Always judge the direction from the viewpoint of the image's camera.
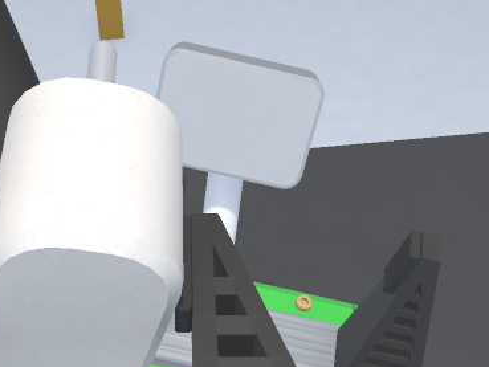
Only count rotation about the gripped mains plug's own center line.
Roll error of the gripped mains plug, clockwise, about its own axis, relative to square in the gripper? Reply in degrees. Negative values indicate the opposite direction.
13
